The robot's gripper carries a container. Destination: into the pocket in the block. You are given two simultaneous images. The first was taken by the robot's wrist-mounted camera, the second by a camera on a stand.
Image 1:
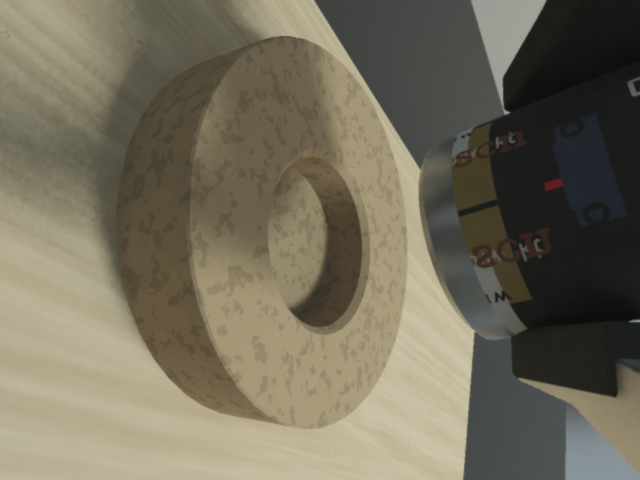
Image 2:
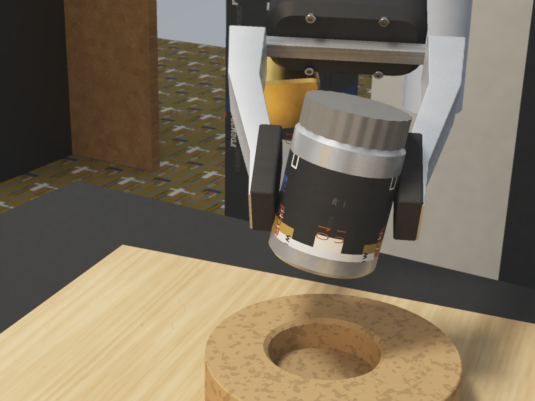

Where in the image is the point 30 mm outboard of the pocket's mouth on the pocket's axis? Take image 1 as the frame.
(427, 233)
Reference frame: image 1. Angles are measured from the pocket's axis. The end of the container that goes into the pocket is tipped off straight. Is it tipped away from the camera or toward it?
away
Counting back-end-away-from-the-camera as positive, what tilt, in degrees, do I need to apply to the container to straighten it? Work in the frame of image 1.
2 degrees
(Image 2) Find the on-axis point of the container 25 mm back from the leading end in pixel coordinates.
(334, 202)
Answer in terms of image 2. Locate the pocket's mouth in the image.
(324, 346)
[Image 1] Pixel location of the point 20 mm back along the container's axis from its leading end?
(553, 215)
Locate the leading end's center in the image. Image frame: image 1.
(462, 240)
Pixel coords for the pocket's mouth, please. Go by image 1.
(327, 240)
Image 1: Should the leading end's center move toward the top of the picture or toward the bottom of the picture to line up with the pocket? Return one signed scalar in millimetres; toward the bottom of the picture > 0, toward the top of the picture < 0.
-2.3
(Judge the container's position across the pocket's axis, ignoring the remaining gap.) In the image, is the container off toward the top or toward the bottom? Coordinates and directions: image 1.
Bottom
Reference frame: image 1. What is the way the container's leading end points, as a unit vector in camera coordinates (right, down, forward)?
[-0.78, 0.26, 0.57]
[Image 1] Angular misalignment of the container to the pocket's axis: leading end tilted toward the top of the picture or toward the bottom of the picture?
down
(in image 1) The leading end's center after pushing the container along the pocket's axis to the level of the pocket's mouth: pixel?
(317, 249)
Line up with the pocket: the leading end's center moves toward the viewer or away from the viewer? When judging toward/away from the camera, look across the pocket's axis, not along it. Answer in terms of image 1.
away
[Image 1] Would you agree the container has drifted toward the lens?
Yes
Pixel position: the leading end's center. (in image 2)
(320, 257)
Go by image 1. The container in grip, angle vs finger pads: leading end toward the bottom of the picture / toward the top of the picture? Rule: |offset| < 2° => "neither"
down
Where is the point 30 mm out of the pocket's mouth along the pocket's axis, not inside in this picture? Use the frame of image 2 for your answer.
(327, 284)
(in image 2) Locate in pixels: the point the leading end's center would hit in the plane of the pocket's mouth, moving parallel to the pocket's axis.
(316, 341)
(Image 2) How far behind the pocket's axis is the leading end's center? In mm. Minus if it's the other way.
+4.6
